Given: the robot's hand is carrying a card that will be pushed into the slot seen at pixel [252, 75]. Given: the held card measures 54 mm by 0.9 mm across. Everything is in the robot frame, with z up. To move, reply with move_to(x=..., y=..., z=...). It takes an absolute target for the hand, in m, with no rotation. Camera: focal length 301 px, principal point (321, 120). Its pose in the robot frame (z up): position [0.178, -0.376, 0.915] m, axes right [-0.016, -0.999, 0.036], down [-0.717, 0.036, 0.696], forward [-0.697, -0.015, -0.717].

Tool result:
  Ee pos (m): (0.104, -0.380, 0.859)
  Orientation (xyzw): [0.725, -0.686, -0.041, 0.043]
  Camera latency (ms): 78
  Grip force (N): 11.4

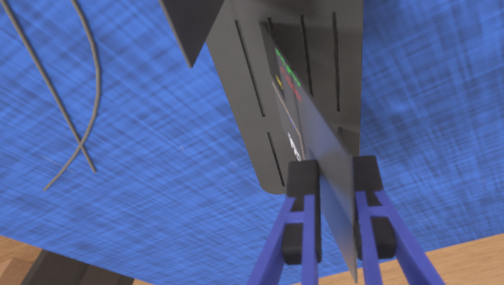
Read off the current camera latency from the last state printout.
78 ms
